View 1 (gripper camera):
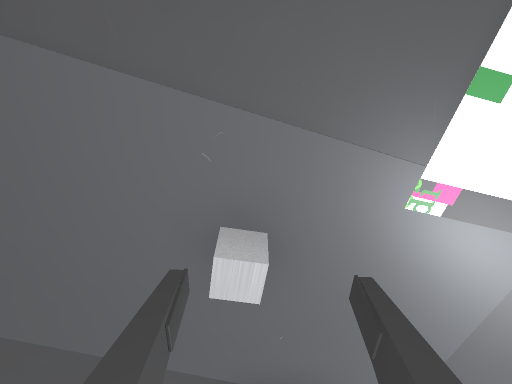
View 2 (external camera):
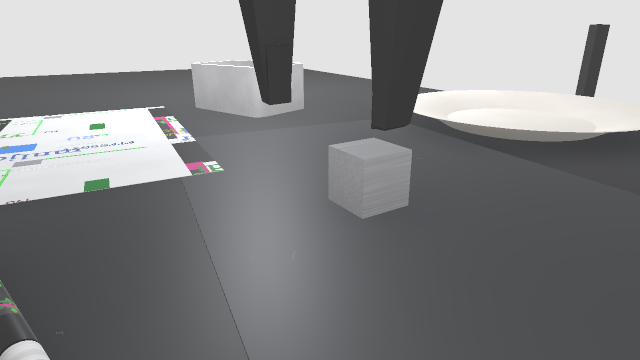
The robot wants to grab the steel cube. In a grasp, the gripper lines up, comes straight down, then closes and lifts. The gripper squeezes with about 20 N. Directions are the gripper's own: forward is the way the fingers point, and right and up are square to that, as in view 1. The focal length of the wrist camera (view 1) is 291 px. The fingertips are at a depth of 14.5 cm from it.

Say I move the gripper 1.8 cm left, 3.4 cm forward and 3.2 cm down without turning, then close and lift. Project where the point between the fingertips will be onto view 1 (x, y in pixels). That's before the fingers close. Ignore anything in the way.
[237, 282]

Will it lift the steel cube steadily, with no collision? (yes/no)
yes

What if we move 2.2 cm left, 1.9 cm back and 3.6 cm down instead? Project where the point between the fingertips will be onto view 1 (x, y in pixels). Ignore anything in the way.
[221, 365]

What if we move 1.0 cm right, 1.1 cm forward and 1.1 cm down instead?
[286, 285]
